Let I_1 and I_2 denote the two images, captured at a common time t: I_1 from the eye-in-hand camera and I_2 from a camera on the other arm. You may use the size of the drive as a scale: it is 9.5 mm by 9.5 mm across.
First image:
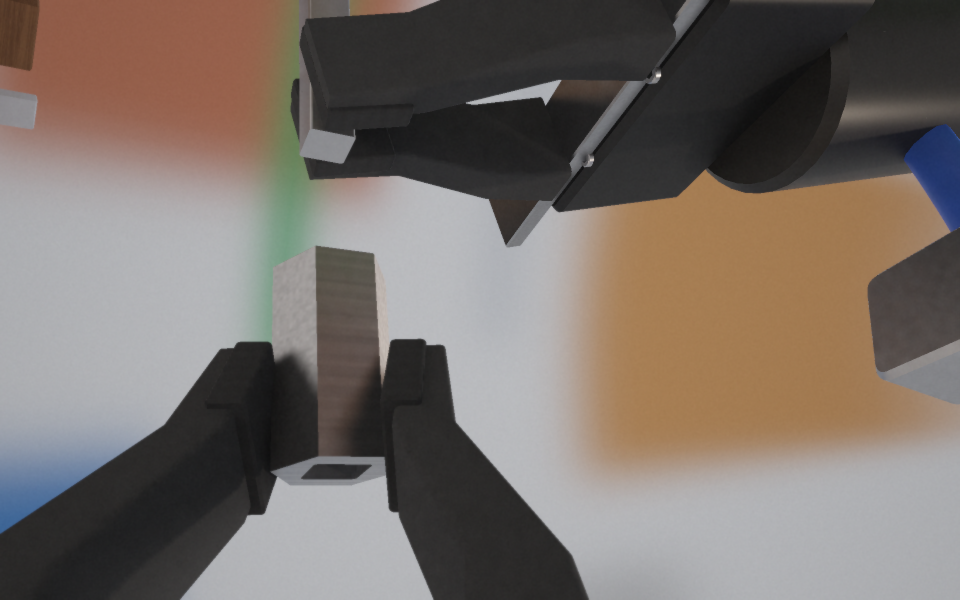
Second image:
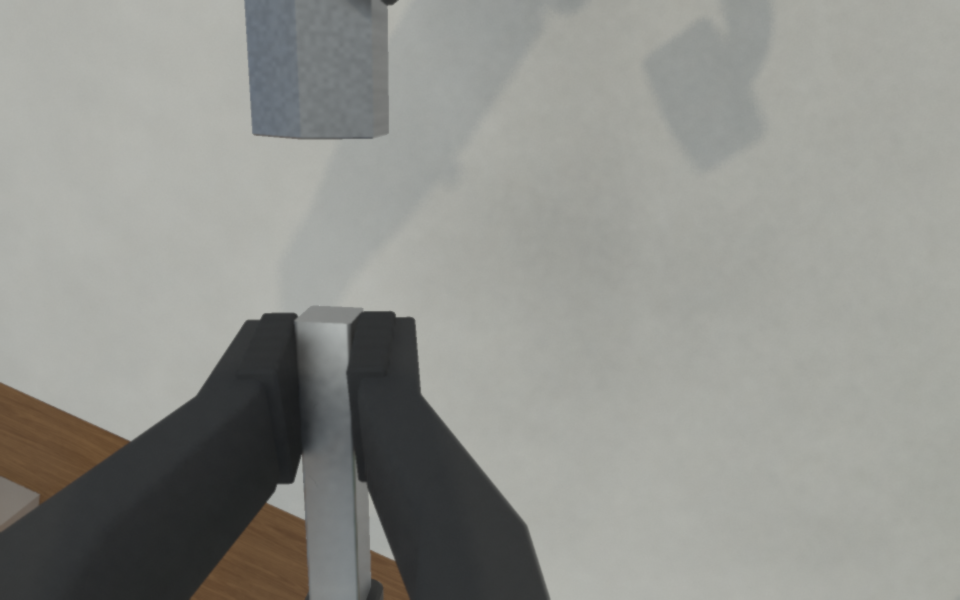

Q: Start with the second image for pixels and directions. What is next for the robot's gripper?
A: It's lined up and straight, so guide it straight on.
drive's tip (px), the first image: x=327, y=146
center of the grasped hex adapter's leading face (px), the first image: x=331, y=272
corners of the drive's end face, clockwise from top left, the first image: x=310, y=128, x=356, y=137, x=343, y=164, x=298, y=156
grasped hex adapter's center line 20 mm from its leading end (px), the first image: x=333, y=371
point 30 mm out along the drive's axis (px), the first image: x=330, y=274
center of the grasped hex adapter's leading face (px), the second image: x=323, y=135
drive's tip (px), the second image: x=330, y=314
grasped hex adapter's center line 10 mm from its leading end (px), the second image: x=320, y=69
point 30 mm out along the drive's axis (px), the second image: x=322, y=133
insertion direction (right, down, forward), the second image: [-0.02, 0.96, 0.27]
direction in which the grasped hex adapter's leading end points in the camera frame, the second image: [-0.02, 0.96, 0.27]
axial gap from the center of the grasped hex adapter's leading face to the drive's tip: 29.7 mm
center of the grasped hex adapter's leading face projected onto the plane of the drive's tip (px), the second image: x=330, y=314
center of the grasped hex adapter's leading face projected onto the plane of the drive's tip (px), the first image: x=328, y=146
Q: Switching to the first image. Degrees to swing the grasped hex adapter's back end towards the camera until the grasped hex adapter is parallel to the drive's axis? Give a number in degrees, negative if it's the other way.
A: -0.3
